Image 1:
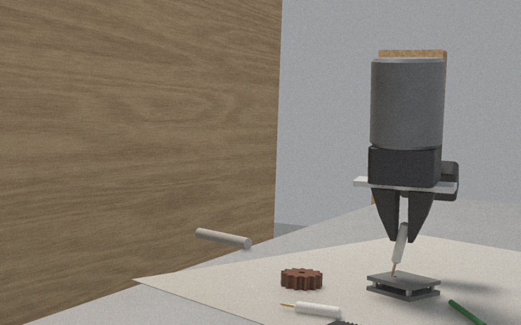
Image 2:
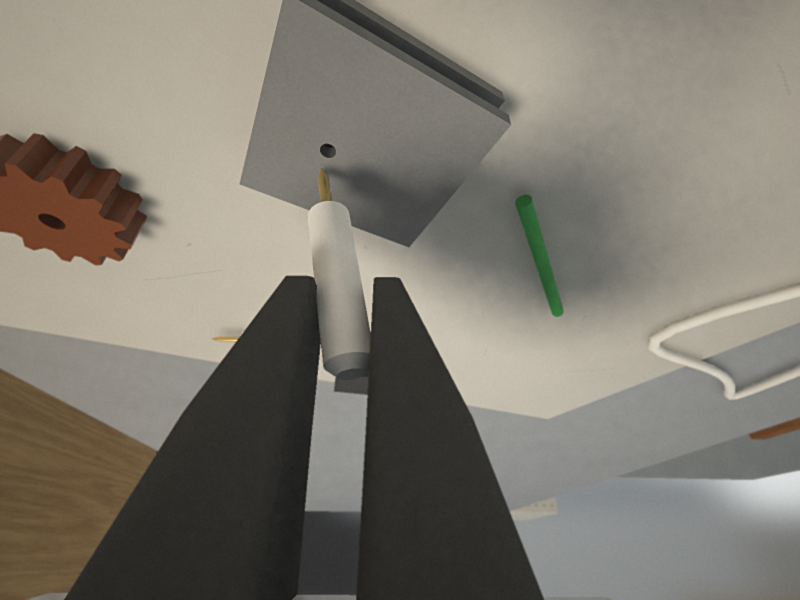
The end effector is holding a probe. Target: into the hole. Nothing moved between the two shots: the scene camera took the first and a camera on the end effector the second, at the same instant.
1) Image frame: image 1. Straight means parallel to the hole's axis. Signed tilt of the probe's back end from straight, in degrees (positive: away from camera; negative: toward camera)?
-5°

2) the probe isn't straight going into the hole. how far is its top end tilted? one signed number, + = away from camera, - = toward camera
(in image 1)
-5°

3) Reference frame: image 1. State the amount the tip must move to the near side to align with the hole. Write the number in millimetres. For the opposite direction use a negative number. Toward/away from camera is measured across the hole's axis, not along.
-4.2
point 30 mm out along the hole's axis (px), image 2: (309, 250)
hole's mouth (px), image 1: (394, 276)
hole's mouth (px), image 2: (328, 150)
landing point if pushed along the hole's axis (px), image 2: (322, 168)
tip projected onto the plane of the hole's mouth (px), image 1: (391, 277)
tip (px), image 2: (321, 168)
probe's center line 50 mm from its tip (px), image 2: (349, 361)
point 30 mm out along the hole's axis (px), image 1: (396, 244)
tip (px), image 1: (391, 277)
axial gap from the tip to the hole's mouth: 0.2 mm
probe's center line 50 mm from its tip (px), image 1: (405, 225)
